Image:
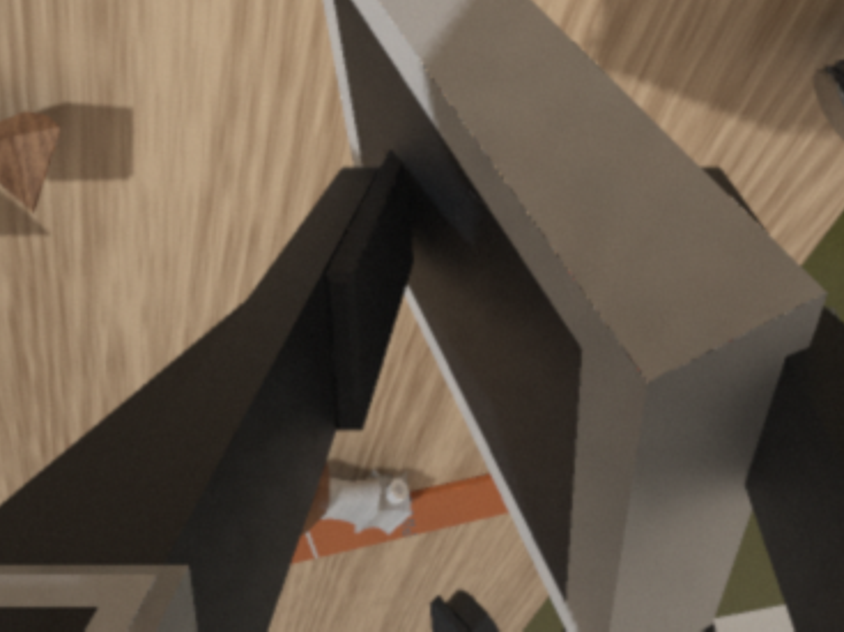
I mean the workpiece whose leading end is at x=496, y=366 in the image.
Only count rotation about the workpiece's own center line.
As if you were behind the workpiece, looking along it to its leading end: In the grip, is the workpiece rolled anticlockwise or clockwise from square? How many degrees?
27.5° anticlockwise
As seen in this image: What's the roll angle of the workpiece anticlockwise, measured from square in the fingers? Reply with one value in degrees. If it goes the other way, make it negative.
+27.5
